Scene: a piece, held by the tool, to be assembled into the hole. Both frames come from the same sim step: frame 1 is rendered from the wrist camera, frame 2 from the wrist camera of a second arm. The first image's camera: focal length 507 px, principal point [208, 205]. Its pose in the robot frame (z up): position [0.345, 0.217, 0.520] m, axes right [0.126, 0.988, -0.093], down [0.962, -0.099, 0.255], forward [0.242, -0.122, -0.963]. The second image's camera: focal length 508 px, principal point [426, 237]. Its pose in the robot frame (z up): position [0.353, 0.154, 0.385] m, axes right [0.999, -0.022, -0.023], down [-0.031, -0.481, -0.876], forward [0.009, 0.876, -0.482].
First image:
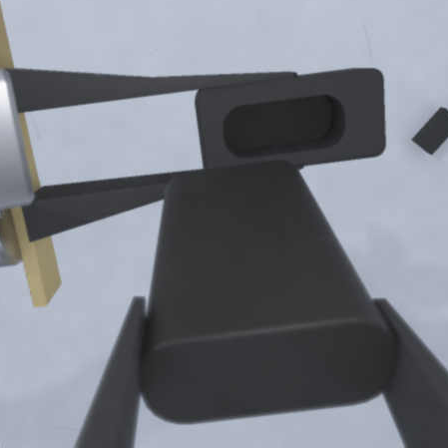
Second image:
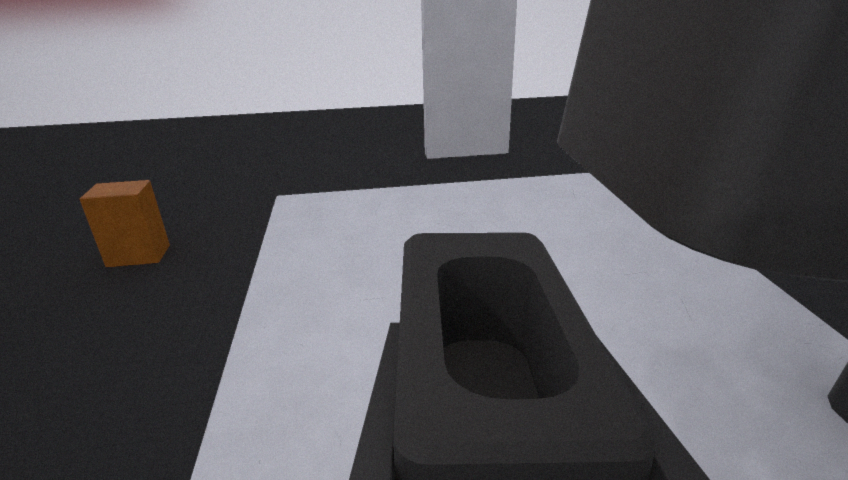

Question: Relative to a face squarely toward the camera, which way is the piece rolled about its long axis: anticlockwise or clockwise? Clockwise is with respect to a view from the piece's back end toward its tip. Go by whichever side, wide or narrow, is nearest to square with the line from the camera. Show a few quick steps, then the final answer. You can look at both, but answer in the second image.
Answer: Across its tip, its midline runs from [592, 177] to [750, 197]
Square to the camera, that would run from [590, 167] to [766, 210]
So it's rolled about 30° anticlockwise
So: anticlockwise

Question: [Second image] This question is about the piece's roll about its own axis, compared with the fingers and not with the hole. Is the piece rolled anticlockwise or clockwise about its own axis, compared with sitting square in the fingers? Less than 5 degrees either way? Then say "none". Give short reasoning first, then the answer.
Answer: Across its tip, its midline runs from [592, 177] to [750, 197]
Square in the fingers, that would run from [589, 174] to [757, 201]
So it's rolled about 9° anticlockwise
So: anticlockwise

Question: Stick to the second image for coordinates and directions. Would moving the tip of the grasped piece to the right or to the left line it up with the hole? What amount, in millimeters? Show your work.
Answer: Tip at [672, 187], hole at [496, 311]
Gap along the axis ≈ 28.9 mm
Pushed straight in, it lands at [631, 396]
Its miss has a component of 141.7 px to the right
Scale that way ≈ 6.8 px/mm
Offset = 141.7 / 6.8 = 20.8 mm
So: 20.8 mm left

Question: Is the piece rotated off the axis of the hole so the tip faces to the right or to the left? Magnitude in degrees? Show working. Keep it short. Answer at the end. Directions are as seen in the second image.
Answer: Tip at [672, 187]
10 mm back along its center line: [703, 96]
If it were straight, that would be at [690, 95]
The difference has a component of 13.7 px to the right
At about 10.62 px/mm, that's 13.7 / 10.62 = 1.3 mm
Its back end leans asin(1.3 / 10) = 7° that way, so its tip points to the left
So: 7 degrees left

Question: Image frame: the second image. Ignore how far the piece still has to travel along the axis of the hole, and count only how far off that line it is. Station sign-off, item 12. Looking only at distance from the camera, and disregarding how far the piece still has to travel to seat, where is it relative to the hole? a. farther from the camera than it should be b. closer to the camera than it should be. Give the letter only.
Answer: b
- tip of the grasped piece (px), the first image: [233, 193]
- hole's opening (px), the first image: [284, 127]
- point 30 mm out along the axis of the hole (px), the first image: [299, 138]
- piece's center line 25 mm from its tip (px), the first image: [240, 226]
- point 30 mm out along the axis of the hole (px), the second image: [507, 137]
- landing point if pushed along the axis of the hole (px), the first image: [228, 174]
